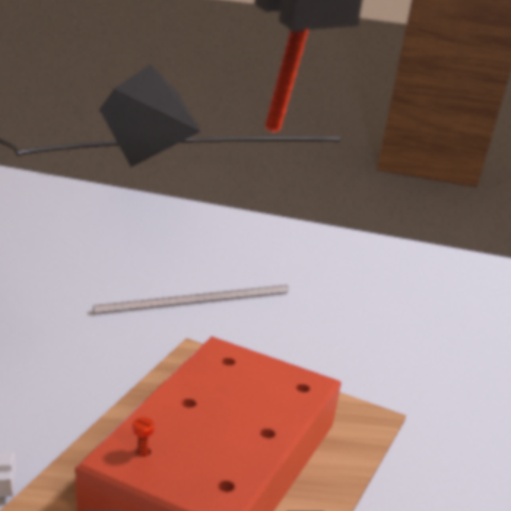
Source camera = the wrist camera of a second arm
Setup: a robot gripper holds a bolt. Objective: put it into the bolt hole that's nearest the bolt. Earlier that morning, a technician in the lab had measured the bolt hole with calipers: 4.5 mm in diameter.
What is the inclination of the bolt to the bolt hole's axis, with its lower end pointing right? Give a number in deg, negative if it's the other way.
-8
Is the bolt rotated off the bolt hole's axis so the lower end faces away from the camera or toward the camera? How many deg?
18° away
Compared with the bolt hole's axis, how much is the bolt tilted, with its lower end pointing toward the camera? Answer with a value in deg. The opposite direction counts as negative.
-18
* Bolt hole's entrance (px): [226, 486]
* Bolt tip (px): [272, 127]
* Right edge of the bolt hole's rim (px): [235, 487]
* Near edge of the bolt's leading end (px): [271, 132]
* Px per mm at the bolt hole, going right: 3.9
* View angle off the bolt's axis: 54°
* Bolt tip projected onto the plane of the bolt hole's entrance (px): [231, 485]
